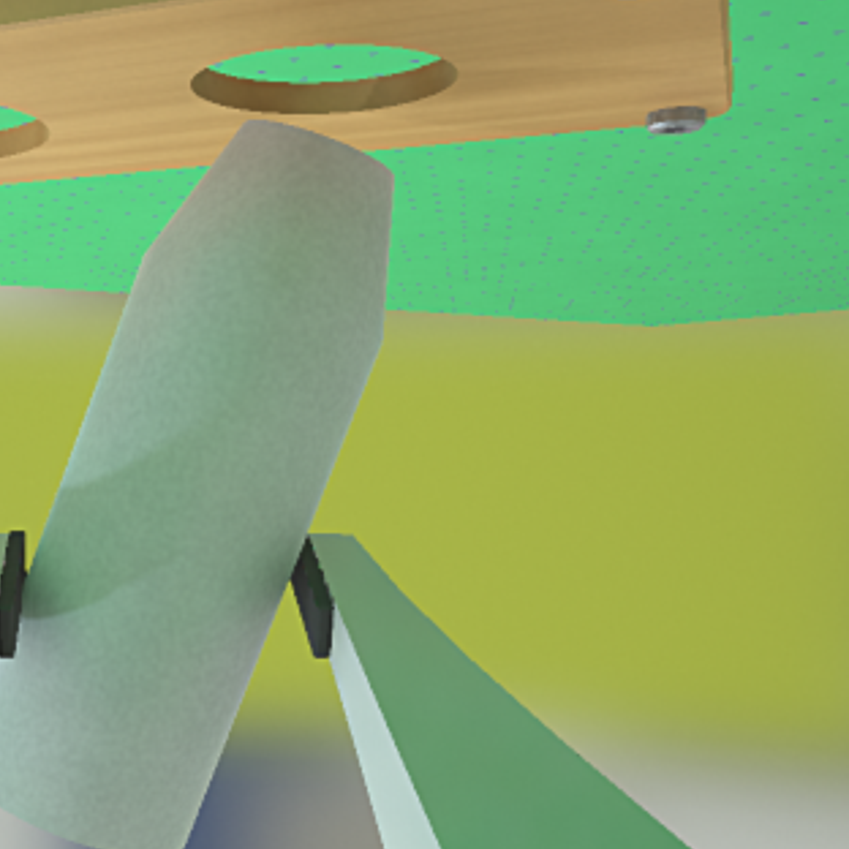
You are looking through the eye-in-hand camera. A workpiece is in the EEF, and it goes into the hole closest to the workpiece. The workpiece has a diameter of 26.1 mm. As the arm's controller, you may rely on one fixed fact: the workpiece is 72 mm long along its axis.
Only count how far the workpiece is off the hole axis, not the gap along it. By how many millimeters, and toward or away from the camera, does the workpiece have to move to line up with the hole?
1.7 mm toward the camera.
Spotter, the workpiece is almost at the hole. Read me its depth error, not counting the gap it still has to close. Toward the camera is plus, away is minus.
-1.7 mm
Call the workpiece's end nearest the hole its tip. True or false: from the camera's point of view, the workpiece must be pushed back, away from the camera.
False
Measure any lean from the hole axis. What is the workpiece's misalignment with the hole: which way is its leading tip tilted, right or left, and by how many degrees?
Right, 20 degrees
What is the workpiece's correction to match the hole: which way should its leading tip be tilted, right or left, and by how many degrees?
Left, 20 degrees
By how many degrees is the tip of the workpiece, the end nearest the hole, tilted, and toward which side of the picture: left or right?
20° to the right
